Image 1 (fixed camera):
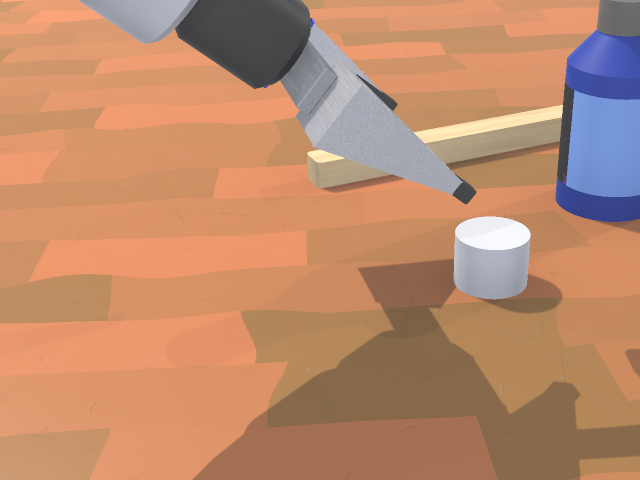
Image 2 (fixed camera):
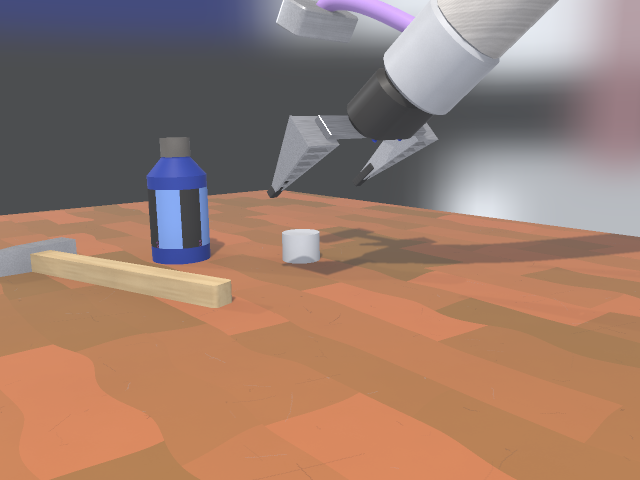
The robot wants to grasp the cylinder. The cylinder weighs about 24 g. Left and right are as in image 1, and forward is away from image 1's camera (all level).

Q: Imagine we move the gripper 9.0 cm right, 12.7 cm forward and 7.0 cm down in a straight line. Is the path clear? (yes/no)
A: no
